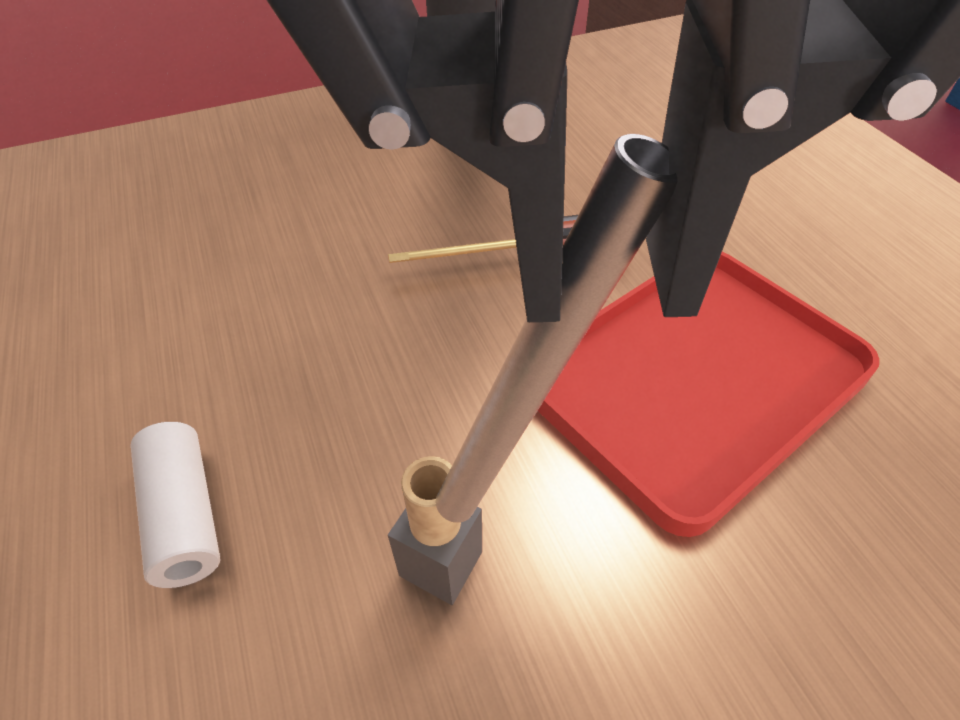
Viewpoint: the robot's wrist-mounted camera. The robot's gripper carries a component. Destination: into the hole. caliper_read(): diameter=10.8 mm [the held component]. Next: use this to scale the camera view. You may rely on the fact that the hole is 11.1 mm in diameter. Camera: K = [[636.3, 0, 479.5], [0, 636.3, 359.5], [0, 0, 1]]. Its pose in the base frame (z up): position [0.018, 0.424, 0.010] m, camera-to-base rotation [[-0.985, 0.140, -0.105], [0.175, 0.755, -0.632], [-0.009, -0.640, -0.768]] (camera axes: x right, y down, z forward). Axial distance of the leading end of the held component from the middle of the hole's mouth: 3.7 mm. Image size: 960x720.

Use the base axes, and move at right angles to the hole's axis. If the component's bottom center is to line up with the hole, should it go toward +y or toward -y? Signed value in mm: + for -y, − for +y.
+10
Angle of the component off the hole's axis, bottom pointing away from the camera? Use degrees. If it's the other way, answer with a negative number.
+2.9
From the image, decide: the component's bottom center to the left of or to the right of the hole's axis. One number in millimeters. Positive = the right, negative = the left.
+6
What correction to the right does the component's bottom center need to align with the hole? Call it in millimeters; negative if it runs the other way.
-6
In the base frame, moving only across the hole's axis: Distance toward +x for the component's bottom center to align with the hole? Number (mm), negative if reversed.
+6
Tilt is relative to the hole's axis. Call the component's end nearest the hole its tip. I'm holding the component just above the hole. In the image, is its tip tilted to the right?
No
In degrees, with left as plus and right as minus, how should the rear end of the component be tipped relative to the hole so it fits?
+16.4°
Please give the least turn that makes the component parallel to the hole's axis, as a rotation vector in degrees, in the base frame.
[3, 16, 0]
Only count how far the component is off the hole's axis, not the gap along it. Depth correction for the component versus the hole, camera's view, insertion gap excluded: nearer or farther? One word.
farther
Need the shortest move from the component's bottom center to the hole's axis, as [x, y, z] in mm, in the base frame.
[5.9, -10.3, 0.0]
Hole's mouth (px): (429, 480)
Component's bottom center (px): (455, 503)
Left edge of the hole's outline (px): (409, 482)
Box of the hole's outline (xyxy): [409, 463, 449, 498]
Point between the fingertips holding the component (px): (605, 278)
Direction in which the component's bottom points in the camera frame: [-0.28, 0.61, 0.74]
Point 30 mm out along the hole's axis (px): (420, 419)
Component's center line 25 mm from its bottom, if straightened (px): (451, 454)
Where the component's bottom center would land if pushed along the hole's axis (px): (455, 510)
